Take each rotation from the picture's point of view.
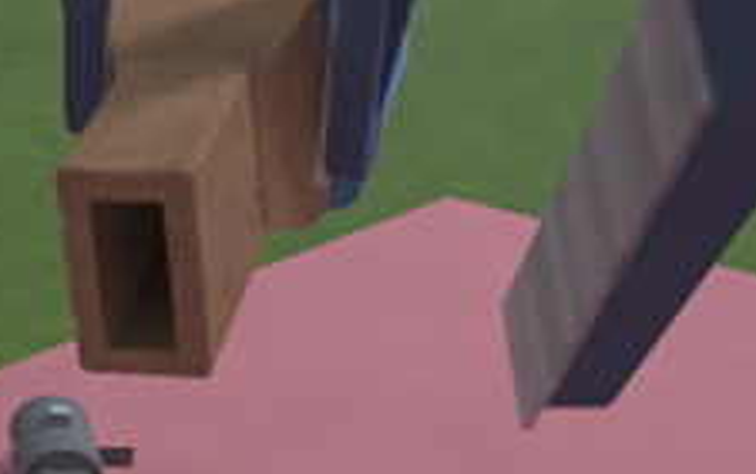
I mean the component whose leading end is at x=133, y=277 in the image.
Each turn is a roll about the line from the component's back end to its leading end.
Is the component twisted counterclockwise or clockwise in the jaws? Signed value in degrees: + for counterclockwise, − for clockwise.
8.1
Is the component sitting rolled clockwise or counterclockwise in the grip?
counterclockwise
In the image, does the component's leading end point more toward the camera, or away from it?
toward
